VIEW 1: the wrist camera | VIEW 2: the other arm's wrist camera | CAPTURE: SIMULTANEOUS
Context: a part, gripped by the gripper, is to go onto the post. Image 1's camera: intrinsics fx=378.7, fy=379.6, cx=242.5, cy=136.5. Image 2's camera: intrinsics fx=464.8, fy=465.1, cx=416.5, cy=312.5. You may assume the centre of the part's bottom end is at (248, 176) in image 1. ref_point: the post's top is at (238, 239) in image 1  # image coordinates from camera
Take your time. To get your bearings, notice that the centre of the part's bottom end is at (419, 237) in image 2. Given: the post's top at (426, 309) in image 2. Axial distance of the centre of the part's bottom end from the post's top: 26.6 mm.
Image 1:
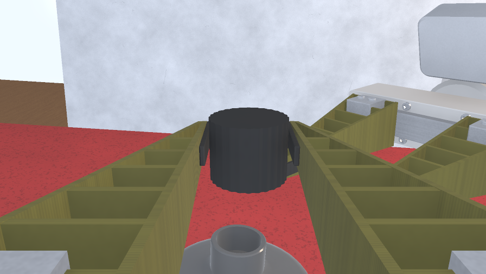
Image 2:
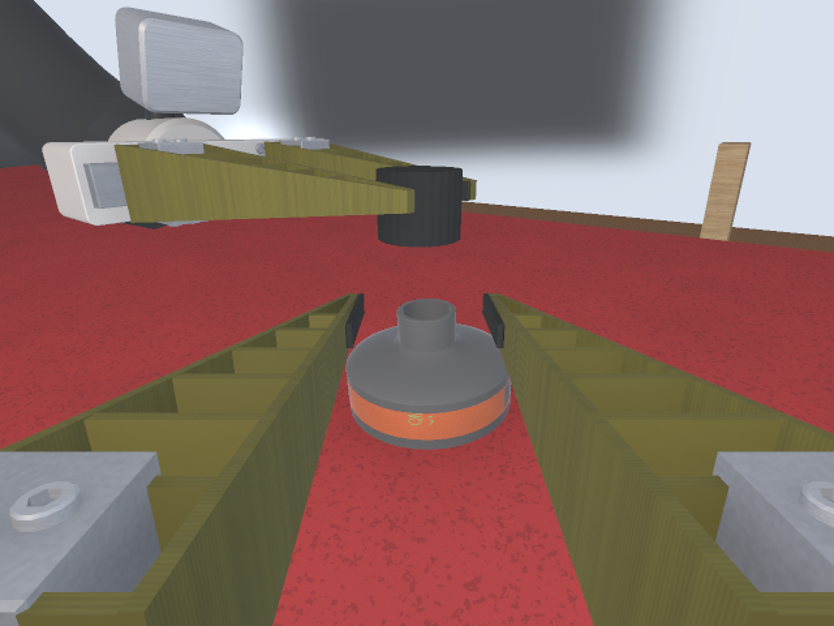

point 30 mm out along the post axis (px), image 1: (243, 166)
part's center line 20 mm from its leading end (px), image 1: (248, 122)
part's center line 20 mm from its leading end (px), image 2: (419, 175)
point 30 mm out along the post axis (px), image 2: (423, 226)
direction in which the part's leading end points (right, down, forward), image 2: [0.00, 0.93, 0.36]
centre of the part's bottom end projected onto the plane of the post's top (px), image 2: (422, 311)
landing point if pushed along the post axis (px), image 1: (244, 239)
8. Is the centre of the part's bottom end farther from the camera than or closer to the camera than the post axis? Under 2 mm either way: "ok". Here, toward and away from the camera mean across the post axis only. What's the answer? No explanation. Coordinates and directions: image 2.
ok
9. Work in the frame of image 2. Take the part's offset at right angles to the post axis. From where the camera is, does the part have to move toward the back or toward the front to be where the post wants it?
back
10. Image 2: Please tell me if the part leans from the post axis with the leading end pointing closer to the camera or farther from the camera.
closer
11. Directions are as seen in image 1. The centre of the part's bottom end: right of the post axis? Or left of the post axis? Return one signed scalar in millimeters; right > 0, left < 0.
2.0
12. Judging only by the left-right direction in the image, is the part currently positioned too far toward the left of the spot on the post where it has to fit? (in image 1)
No
